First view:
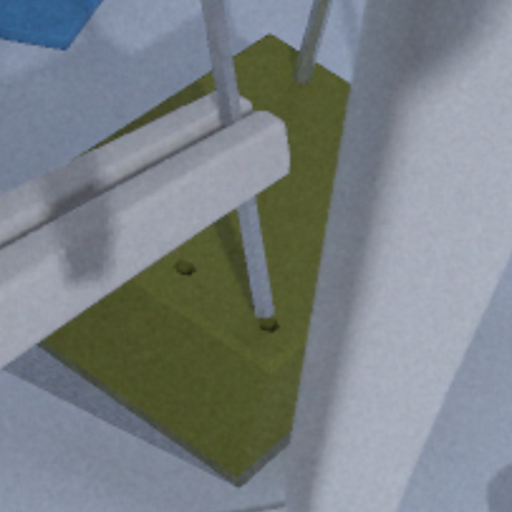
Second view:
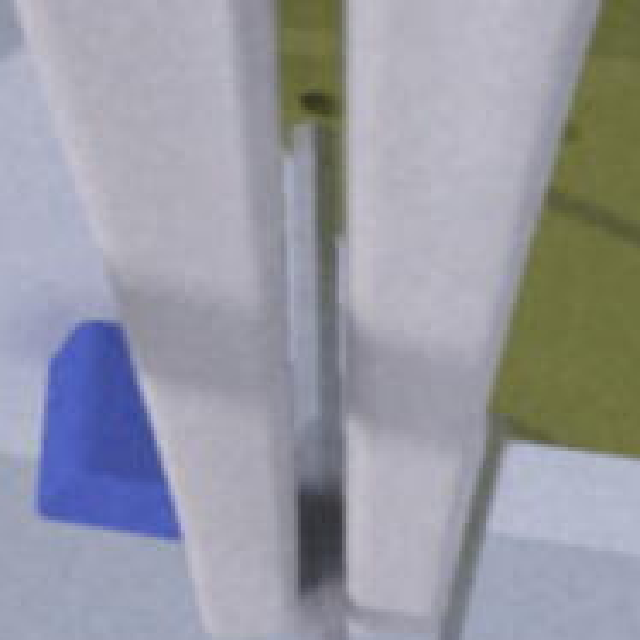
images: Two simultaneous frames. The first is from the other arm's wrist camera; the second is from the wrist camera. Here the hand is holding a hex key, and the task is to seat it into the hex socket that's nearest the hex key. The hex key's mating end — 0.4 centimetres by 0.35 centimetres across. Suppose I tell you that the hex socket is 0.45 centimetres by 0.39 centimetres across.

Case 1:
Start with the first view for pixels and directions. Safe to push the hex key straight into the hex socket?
No. Swing the hex key's back end 20 deg right, pivoting on its leading end. Twist it 15 deg counterclockwise, as seen from its back end. Move the hex key 1.2 mm right and 1.1 mm away from the camera. Then slide it straight in.
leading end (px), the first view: (264, 313)
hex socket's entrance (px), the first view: (268, 324)
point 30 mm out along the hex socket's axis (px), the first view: (305, 201)
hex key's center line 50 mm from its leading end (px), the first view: (225, 79)
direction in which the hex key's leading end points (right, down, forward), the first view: [0.12, 0.68, 0.72]
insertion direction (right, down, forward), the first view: [-0.23, 0.62, 0.75]
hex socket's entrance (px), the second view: (322, 105)
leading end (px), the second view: (313, 133)
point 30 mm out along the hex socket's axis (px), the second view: (228, 443)
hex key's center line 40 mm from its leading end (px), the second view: (322, 572)
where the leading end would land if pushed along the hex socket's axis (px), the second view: (323, 96)
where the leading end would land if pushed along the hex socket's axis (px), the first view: (260, 326)
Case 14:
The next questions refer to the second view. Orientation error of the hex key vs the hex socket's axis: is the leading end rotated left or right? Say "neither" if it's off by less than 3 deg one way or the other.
left
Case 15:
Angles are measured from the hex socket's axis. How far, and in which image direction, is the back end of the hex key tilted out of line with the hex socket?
13° to the right
